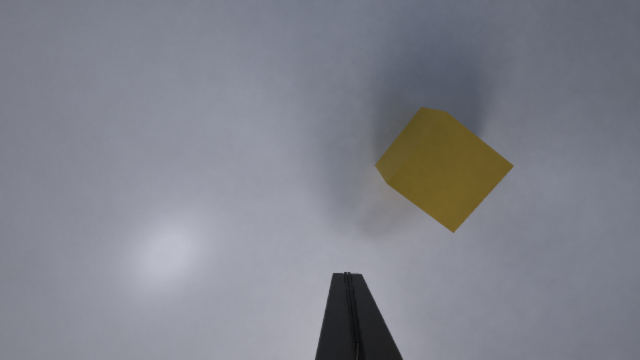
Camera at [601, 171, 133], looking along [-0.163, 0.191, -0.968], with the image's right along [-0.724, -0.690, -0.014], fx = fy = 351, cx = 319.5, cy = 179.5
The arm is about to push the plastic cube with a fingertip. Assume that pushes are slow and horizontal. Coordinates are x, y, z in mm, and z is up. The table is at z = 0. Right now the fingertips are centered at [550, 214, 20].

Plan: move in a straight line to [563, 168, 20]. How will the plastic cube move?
It slides, and turns clockwise by about 25° (seen from above).
